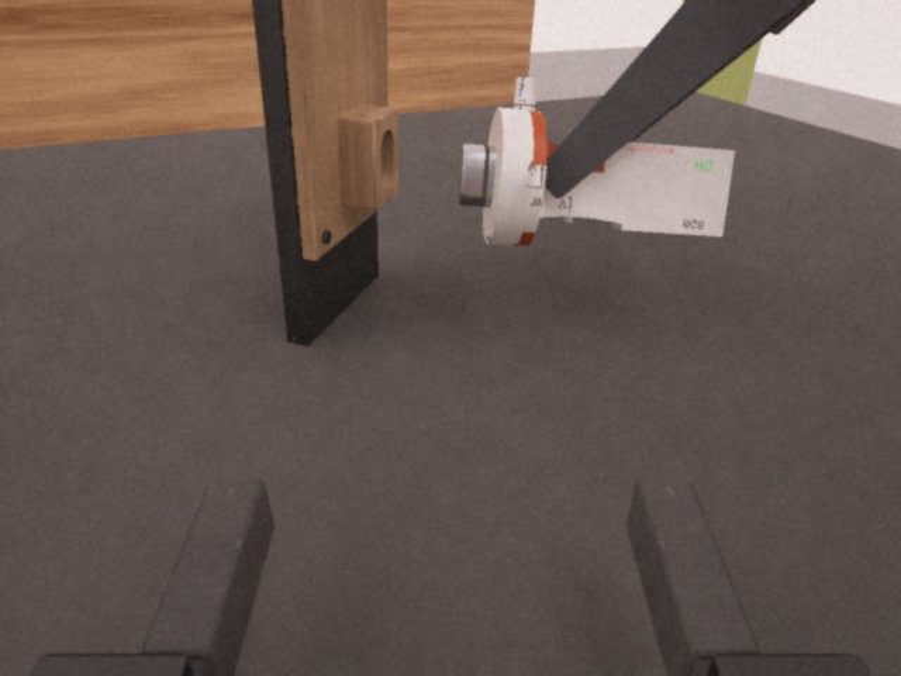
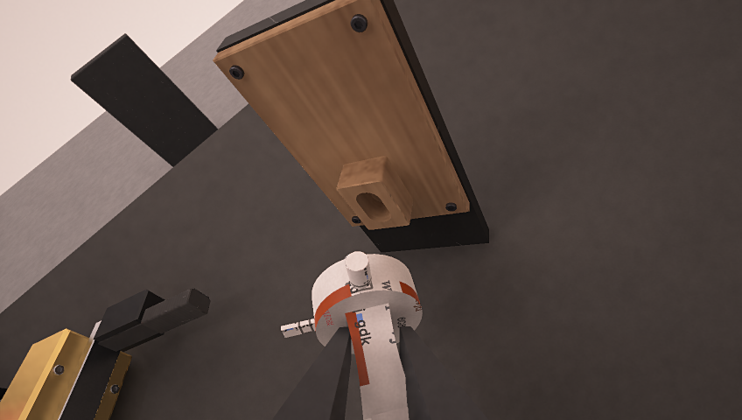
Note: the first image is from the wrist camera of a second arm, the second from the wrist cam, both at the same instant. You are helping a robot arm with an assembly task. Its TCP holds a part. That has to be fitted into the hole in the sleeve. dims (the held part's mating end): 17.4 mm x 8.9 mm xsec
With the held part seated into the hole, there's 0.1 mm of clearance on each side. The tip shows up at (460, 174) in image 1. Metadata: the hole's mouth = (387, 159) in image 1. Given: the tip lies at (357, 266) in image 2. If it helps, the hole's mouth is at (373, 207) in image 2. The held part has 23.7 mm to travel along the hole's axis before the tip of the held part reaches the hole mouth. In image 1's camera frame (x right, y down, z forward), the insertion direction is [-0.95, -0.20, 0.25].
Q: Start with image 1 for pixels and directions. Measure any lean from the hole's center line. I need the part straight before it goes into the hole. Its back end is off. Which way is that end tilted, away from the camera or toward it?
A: Away from the camera.

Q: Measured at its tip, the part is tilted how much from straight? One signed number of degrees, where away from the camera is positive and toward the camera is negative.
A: -23°

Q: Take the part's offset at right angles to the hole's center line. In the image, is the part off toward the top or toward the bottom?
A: Bottom

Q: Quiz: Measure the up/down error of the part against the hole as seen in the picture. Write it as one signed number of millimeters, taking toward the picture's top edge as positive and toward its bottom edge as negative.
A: -1.2 mm

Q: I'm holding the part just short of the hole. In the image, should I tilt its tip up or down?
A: Up

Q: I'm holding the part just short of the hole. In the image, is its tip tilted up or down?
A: Down

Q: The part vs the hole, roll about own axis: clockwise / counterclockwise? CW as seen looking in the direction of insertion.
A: clockwise

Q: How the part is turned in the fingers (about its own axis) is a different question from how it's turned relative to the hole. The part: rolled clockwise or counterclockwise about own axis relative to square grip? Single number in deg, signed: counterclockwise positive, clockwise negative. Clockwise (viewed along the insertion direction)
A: +5

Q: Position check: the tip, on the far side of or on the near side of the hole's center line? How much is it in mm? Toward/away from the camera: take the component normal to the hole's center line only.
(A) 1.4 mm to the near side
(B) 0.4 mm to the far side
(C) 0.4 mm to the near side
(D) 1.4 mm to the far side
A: A

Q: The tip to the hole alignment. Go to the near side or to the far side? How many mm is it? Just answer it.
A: far side, 1.4 mm

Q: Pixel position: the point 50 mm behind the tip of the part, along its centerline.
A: (627, 187)

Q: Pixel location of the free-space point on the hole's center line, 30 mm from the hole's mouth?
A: (483, 173)

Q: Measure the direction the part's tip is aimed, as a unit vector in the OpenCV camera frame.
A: [-0.99, -0.05, -0.11]

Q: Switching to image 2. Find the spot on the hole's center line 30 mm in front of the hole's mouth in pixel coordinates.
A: (357, 282)

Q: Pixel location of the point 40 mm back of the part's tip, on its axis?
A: (384, 391)

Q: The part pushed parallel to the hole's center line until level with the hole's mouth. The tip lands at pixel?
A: (370, 209)

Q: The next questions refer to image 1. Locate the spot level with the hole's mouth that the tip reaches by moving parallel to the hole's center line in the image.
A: (385, 163)
